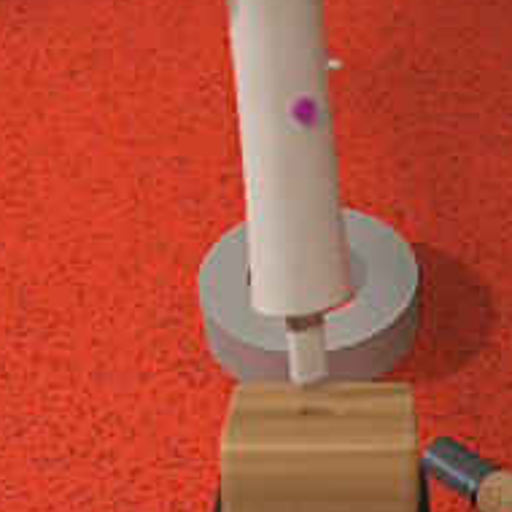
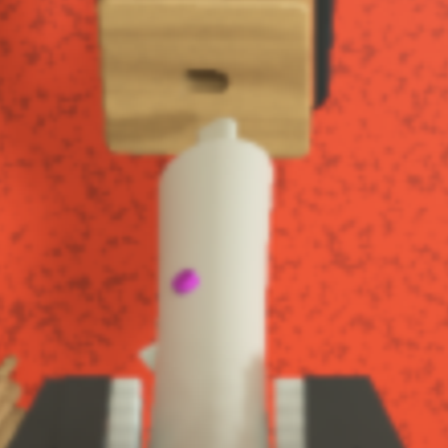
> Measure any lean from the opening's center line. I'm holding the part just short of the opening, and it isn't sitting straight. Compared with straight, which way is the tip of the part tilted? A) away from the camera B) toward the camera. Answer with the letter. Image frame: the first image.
A

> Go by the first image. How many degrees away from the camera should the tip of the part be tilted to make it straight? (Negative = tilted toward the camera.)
-4°

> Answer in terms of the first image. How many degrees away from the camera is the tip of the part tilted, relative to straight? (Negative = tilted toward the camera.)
4°

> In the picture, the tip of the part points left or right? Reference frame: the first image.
right

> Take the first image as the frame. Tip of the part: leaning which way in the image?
Right

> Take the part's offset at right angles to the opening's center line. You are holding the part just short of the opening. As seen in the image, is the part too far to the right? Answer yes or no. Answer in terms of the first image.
No

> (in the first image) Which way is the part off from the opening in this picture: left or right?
left

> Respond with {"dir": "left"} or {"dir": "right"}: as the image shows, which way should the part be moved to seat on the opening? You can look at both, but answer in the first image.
{"dir": "right"}

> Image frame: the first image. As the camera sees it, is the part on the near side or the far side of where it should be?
the far side

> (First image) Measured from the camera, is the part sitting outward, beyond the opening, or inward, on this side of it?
Outward

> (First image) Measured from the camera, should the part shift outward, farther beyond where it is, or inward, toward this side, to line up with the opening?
Inward

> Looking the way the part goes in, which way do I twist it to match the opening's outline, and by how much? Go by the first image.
Clockwise, 31°

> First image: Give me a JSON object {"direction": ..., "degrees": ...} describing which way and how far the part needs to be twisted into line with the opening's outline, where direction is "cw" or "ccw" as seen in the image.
{"direction": "cw", "degrees": 31}
